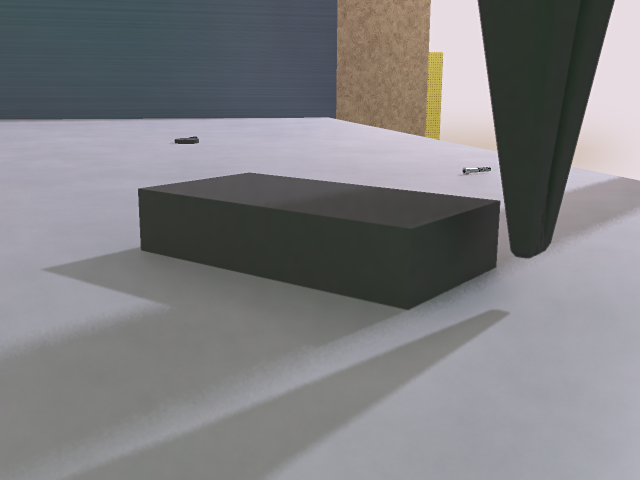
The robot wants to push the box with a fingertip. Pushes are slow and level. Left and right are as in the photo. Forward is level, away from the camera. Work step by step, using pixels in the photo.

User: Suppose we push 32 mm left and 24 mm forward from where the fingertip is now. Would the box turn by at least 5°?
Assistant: Center of mass: (311, 226)
Path: (530, 253) to (404, 234)
Looking along the push, its line passes 1 mm right of the center of mass.
That leaves almost no lever to turn it.
Answer: No
